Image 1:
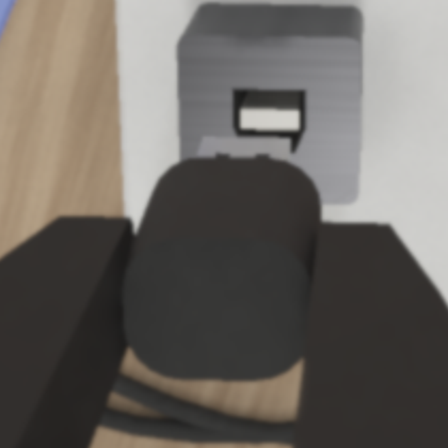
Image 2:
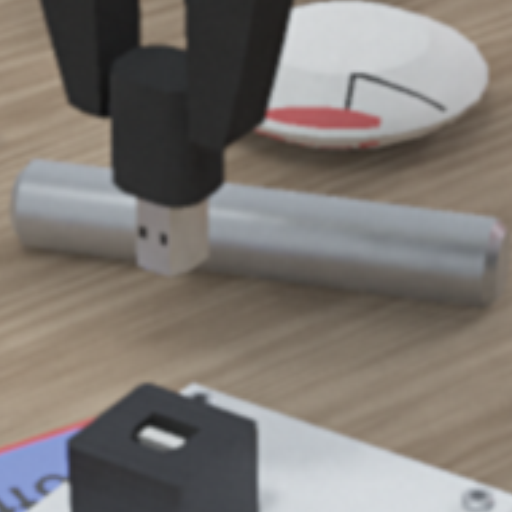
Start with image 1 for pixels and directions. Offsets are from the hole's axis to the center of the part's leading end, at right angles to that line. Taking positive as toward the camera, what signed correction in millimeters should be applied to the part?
-3.0 mm

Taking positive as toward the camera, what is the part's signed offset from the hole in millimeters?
+3.0 mm
